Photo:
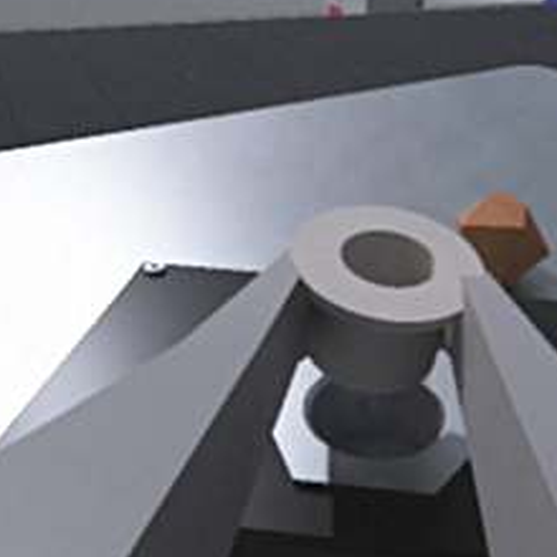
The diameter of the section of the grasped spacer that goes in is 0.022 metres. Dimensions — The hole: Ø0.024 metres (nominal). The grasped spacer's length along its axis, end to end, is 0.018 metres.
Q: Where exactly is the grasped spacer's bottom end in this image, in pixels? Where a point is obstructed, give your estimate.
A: (370, 345)
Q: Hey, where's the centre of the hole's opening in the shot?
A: (377, 406)
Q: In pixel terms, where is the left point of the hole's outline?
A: (309, 403)
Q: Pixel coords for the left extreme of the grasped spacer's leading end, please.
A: (304, 336)
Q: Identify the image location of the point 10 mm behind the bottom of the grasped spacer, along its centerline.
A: (380, 298)
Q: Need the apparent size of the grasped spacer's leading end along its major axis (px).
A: 132
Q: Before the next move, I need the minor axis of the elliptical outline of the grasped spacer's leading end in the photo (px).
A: 88
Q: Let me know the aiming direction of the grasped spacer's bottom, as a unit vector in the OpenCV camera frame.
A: [-0.17, 0.80, 0.58]
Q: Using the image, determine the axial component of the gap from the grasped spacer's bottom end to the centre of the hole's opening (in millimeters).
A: 13
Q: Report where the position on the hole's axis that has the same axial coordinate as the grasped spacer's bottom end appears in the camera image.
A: (381, 345)
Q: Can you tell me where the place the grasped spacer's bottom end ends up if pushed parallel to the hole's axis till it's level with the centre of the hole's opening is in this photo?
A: (367, 406)
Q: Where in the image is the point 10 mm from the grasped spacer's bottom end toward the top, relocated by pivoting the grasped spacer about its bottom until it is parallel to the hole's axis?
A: (373, 293)
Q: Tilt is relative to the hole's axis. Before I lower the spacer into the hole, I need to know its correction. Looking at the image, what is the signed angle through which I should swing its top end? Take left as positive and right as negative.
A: 7°
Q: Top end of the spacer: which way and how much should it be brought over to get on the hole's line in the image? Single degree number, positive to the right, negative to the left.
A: -7°
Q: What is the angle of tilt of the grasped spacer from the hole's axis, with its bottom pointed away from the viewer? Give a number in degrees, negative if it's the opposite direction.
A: 6
